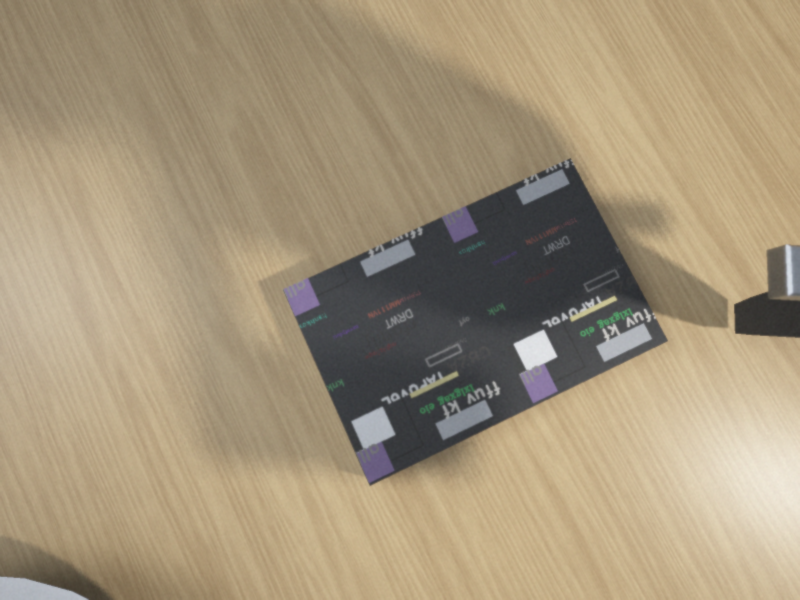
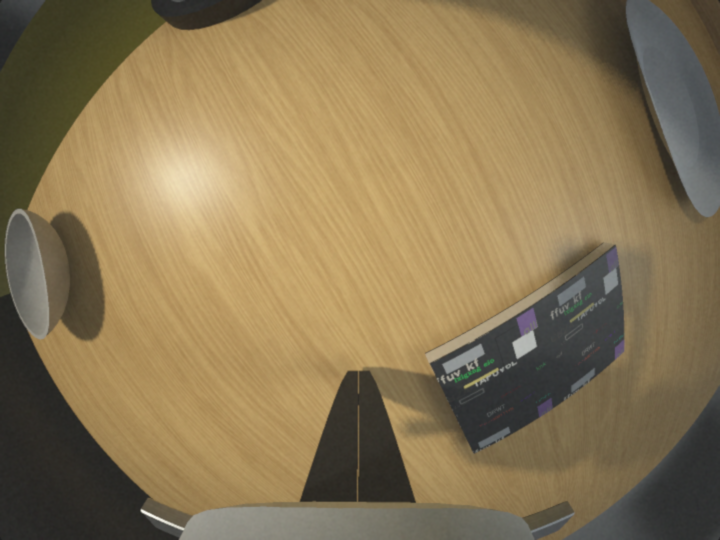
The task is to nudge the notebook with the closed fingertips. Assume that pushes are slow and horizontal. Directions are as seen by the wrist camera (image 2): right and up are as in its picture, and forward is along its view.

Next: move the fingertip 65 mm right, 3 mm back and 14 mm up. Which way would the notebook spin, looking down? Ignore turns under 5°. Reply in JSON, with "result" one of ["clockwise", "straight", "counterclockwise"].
{"result": "clockwise"}
